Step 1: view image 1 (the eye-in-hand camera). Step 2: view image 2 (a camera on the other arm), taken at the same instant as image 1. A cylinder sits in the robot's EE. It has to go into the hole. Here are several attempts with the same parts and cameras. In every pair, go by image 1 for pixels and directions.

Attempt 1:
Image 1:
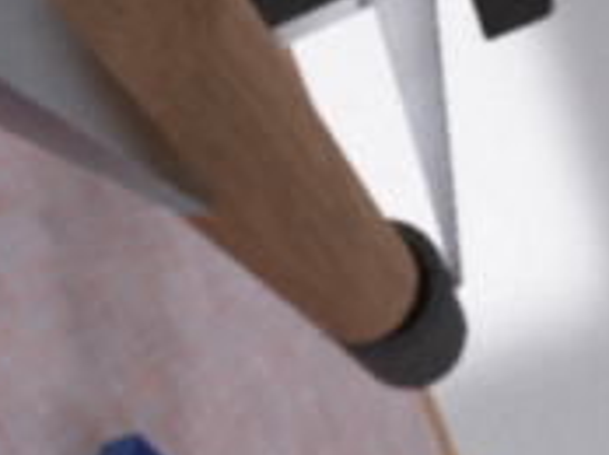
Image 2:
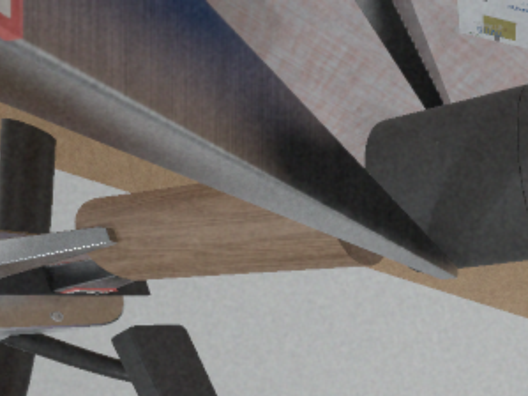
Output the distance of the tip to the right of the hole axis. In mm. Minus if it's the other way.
-0.2

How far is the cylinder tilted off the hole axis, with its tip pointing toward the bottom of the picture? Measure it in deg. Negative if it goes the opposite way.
1

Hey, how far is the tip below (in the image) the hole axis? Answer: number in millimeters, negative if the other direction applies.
6.8

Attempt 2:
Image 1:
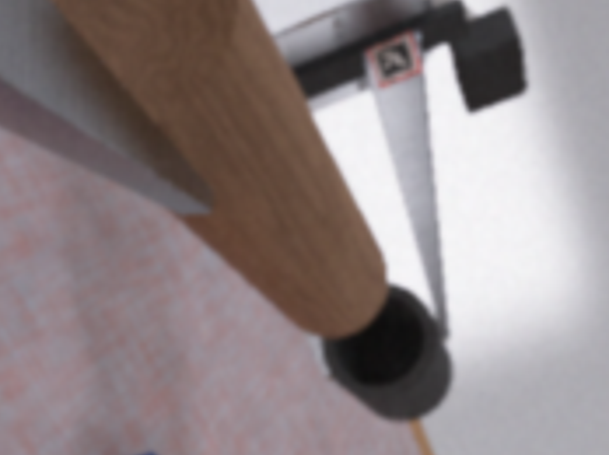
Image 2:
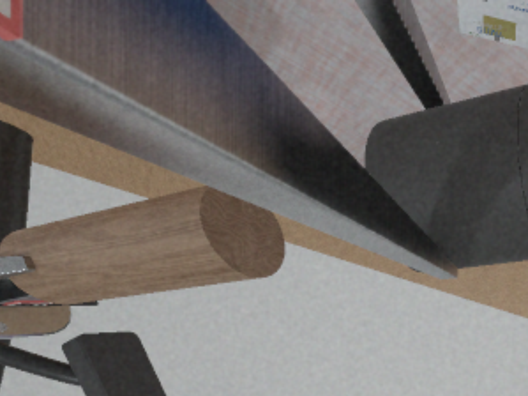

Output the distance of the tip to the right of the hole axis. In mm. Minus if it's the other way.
0.2

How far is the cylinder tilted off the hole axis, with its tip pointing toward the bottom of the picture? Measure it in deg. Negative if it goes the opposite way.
0

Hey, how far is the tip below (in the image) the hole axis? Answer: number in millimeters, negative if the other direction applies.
0.0

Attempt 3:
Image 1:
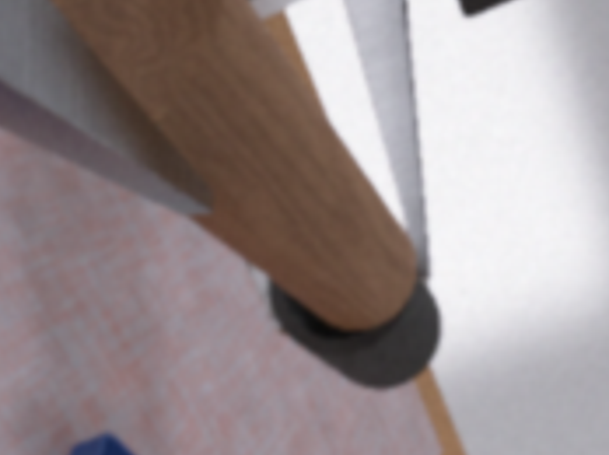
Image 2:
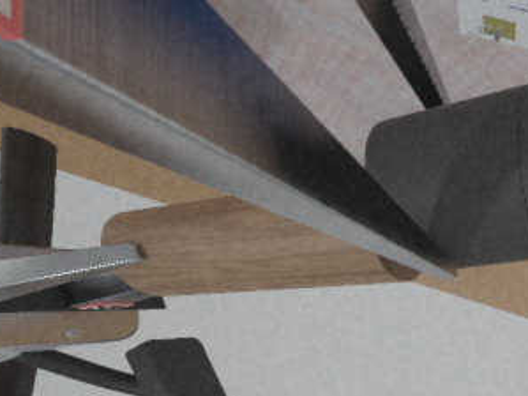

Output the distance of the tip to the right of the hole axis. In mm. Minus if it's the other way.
7.5

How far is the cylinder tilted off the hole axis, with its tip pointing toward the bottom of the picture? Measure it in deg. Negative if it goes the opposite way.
-1

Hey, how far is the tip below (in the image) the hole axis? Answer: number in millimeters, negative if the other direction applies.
-0.6
